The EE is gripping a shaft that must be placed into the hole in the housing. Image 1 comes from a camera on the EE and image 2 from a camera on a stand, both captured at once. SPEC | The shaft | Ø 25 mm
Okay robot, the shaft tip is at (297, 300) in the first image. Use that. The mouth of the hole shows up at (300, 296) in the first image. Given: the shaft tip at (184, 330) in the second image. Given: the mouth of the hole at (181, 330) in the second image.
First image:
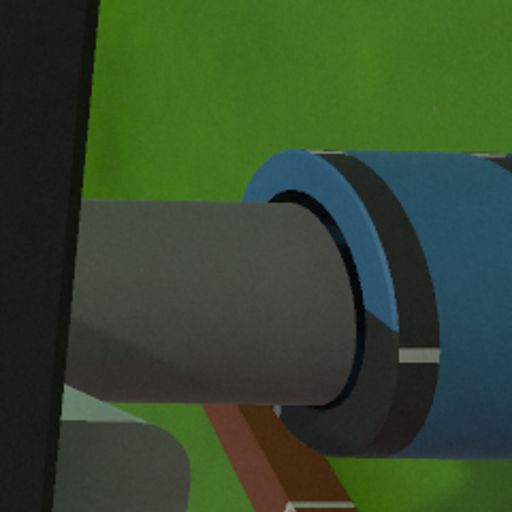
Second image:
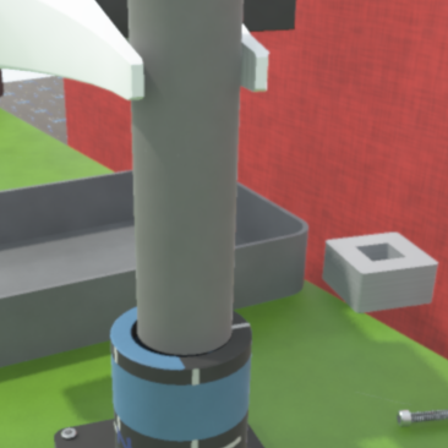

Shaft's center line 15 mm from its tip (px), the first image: (182, 299)
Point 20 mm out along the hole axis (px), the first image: (147, 293)
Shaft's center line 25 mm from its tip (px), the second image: (184, 243)
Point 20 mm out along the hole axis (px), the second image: (181, 261)
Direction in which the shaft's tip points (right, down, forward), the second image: [0.00, 0.88, 0.48]
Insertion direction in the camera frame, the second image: [0.00, 0.88, 0.48]
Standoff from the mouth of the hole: 0.2 mm
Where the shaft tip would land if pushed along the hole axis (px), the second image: (184, 330)
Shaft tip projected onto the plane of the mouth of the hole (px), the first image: (298, 300)
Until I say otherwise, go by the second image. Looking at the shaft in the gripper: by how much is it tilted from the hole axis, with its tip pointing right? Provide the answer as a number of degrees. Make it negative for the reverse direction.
0.0
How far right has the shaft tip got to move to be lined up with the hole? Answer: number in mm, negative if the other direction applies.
-0.9
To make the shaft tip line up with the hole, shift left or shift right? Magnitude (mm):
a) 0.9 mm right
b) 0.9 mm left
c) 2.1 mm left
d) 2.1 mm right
b
